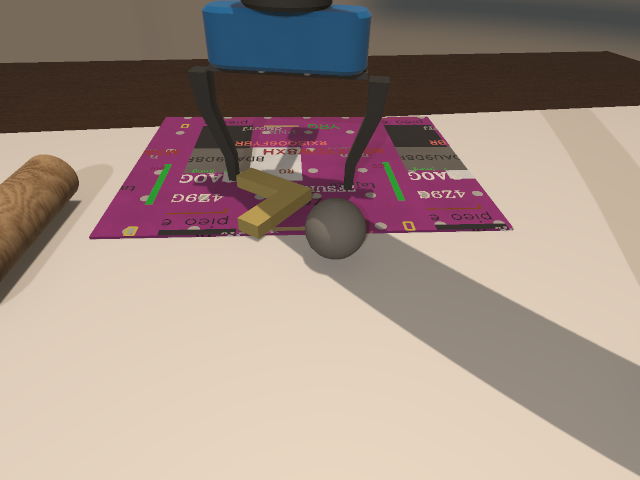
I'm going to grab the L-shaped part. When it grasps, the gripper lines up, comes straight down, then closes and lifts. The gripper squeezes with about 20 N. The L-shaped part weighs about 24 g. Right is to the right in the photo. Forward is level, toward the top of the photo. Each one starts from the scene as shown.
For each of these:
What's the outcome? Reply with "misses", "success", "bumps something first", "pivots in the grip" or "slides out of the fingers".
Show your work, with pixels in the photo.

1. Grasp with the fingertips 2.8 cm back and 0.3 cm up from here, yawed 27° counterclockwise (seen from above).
Open fingertips: (232, 204) and (341, 187)
Their height above the table: 0.8 cm
Way in: clear.
The fingers overlap it by 0.4 cm from their tips.
Width at the pads: 3.9 cm
Once gripped, the pads press on it about 20° from head-on.
Weight: about 24 g
Center of mass: (271, 198), 1.6 cm horizontally from the middle of where it's gripped
The pads can hold that.
Answer: success

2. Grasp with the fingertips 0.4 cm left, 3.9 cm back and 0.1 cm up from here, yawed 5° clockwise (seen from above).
Open fingertips: (228, 196) and (341, 210)
Their height above the table: 0.6 cm
Way in: clear.
The fingers overlap it by 0.5 cm from their tips.
Width at the pads: 2.4 cm
Once gripped, the pads press on it about 5° from head-on.
Weight: about 24 g
Center of mass: (271, 198), 1.3 cm horizontally from the middle of where it's gripped
The pads can hold that.
Answer: success

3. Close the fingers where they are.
Open fingertips: (238, 178) and (343, 186)
Their height above the table: 0.5 cm
Way in: clear.
The fingers overlap it by 0.6 cm from their tips.
They meet a corner or a slope.
That's too steep for friction to hold.
Answer: slides out of the fingers

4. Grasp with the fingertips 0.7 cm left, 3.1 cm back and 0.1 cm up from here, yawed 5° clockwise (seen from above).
Open fingertips: (225, 192) and (336, 206)
Their height above the table: 0.6 cm
Way in: clear.
The fingers overlap it by 0.6 cm from their tips.
Width at the pads: 2.4 cm
Once gripped, the pads press on it about 15° from head-on.
Weight: about 24 g
Center of mass: (271, 198), 1.3 cm horizontally from the middle of where it's gripped
The pads can hold that.
Answer: success

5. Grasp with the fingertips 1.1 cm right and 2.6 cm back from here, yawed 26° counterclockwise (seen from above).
Open fingertips: (245, 205) and (353, 189)
Their height above the table: 0.5 cm
Way in: clear.
The fingers overlap it by 0.7 cm from their tips.
Width at the pads: 3.4 cm
Once gripped, the pads press on it about 20° from head-on.
Weight: about 24 g
Center of mass: (271, 198), 1.6 cm horizontally from the middle of where it's gripped
The pads can hold that.
Answer: success

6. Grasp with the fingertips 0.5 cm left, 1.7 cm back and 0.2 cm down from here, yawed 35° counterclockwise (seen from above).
Open fingertips: (230, 206) and (331, 181)
Their height above the table: 0.4 cm
Way in: clear.
The fingers overlap it by 0.8 cm from their tips.
Width at the pads: 2.7 cm
Once gripped, the pads press on it head-on.
Weight: about 24 g
Center of mass: (271, 198), 1.6 cm horizontally from the middle of where it's gripped
The pads can hold that.
Answer: success
